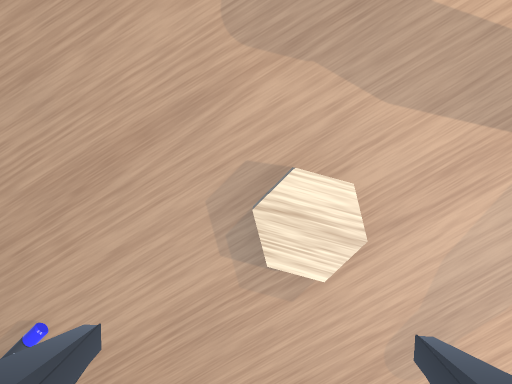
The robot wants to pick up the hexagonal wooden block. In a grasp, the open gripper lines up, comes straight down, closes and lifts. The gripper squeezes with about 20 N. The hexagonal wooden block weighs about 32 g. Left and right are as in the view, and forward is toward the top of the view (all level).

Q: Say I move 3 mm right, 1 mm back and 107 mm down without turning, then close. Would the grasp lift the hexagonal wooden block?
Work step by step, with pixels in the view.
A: Open fingertips: [184, 253] and [345, 258]
Their height above the table: 6 mm
Way in: a finger hits the hexagonal wooden block at [350, 256].
Answer: No.
